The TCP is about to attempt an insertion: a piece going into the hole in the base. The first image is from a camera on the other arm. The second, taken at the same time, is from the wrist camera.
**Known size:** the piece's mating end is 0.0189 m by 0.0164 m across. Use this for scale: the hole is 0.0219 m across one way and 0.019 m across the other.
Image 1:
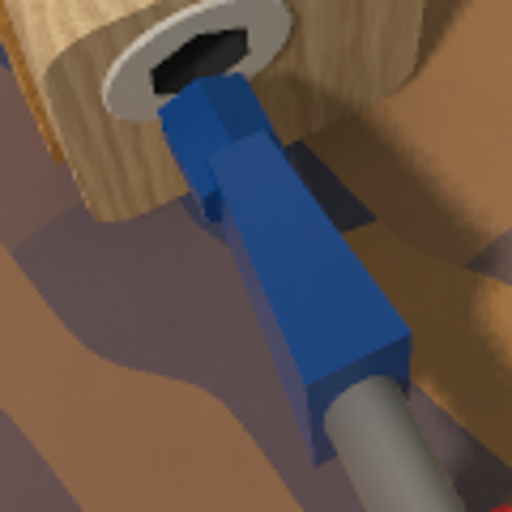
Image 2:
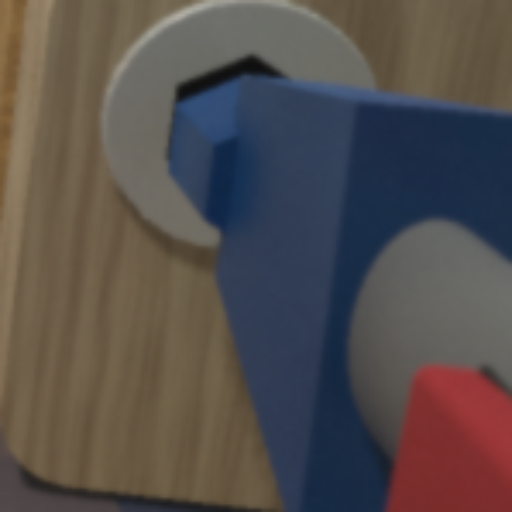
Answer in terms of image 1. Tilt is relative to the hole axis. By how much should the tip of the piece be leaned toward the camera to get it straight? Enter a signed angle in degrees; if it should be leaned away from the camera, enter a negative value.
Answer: 5°

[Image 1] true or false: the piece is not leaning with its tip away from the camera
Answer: false

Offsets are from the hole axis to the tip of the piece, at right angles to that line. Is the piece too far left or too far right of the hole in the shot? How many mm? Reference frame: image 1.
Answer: Left, 3 mm

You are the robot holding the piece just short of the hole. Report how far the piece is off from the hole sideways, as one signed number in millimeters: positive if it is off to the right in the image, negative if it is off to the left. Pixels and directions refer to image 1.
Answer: -3 mm

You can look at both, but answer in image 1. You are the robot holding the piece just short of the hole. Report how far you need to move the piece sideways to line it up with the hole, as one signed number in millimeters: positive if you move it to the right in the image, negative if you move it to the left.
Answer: +3 mm

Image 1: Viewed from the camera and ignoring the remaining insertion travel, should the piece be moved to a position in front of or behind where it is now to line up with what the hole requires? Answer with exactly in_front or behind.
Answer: behind
